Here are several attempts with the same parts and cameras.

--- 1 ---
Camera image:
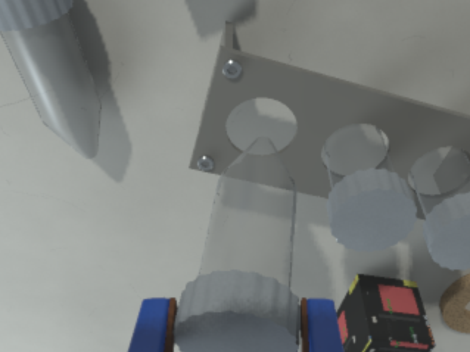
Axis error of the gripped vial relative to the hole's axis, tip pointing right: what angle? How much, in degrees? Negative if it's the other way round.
7
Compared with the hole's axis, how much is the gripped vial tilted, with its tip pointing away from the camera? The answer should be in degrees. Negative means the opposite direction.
-5
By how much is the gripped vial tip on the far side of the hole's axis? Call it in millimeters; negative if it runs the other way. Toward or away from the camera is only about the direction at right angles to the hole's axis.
-12.8
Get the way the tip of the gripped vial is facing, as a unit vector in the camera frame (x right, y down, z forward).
[0.07, -0.75, 0.65]

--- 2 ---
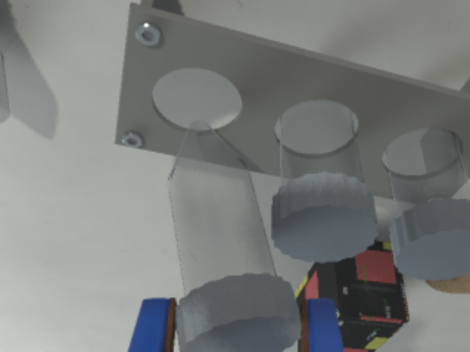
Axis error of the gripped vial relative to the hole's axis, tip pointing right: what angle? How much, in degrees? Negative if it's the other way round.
-12
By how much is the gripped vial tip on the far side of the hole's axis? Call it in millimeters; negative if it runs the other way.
6.6
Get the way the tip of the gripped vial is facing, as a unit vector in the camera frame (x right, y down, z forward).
[-0.23, -0.81, 0.54]

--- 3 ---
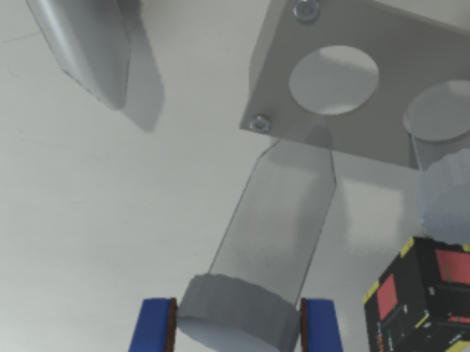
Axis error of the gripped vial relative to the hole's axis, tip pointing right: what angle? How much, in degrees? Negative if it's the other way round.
21
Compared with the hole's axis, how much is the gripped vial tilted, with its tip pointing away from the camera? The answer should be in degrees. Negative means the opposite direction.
-6
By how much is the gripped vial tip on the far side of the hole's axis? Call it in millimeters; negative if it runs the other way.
5.5
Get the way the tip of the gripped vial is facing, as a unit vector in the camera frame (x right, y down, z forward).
[0.32, -0.83, 0.45]

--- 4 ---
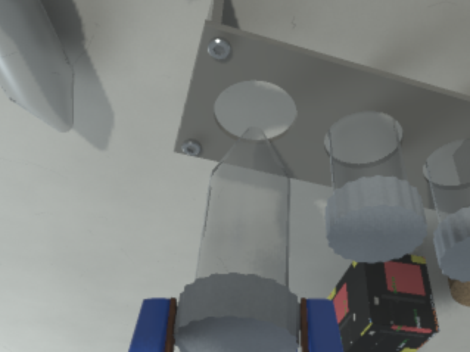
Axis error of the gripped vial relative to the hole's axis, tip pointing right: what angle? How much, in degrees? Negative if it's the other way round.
2
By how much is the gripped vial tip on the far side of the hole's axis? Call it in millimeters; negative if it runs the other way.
0.7
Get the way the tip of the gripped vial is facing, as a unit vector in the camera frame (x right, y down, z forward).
[0.03, -0.80, 0.61]

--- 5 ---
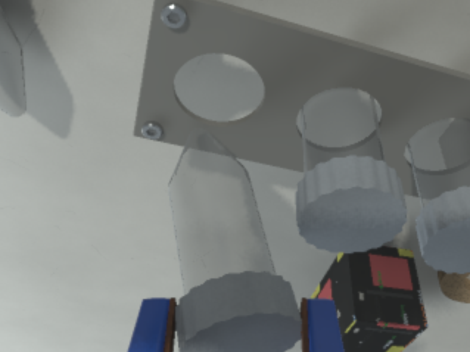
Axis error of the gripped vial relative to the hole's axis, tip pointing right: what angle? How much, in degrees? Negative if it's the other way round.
-12
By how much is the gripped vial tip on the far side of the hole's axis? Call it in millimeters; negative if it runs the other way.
14.7
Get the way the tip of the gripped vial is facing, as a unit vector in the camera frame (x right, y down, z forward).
[-0.23, -0.78, 0.58]

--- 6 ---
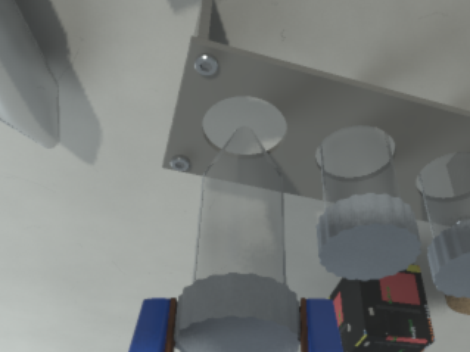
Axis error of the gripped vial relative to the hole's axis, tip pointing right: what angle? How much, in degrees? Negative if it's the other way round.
0
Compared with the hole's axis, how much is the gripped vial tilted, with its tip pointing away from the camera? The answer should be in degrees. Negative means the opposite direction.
0
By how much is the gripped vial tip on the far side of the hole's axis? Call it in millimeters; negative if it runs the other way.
0.0
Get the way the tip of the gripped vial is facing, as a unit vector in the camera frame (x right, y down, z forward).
[-0.01, -0.80, 0.60]

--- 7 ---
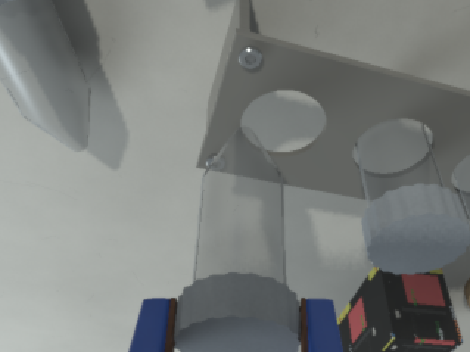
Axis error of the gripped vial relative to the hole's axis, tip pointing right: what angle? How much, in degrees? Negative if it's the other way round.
2
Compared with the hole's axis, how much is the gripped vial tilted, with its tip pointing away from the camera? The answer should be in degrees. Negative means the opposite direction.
-2
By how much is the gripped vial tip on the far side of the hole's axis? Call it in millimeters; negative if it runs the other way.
2.1
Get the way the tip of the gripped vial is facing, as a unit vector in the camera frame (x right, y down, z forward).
[-0.01, -0.80, 0.60]

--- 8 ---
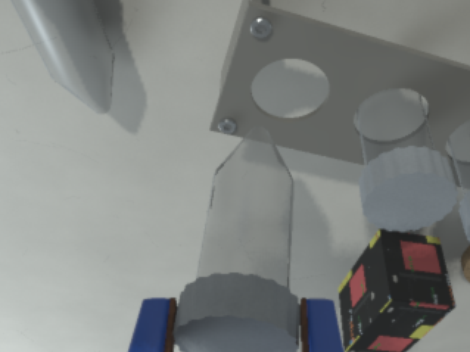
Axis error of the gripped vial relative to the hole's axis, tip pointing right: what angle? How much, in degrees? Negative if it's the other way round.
4
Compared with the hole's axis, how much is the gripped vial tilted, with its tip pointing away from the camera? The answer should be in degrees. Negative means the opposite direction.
0
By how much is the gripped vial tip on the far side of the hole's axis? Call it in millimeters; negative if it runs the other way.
-1.1
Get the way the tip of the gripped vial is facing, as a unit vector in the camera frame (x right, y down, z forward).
[0.06, -0.79, 0.60]
